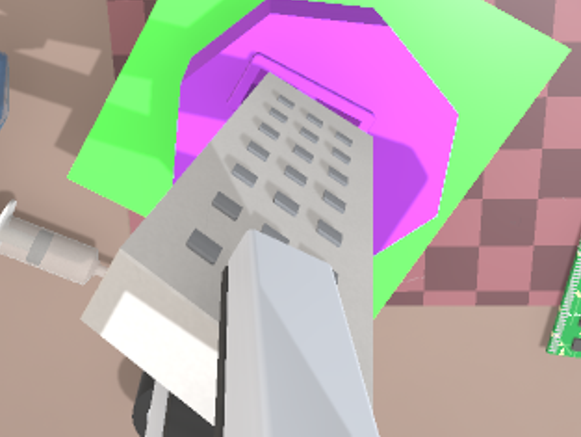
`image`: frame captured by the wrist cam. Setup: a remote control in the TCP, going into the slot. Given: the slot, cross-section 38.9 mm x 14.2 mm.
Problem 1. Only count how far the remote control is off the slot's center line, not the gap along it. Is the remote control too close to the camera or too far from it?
Too close

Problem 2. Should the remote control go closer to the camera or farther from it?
Farther

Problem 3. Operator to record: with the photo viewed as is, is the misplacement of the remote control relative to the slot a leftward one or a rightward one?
Rightward

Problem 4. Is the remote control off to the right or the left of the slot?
It's off to the right.

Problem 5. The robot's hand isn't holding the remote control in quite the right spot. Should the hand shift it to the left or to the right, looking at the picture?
It should shift it to the left.

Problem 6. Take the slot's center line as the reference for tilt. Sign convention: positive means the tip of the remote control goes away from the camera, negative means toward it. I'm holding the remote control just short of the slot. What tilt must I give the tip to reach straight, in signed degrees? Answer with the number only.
-10

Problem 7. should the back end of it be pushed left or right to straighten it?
right

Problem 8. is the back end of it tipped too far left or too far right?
left

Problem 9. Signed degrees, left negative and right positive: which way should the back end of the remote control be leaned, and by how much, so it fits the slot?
+11°
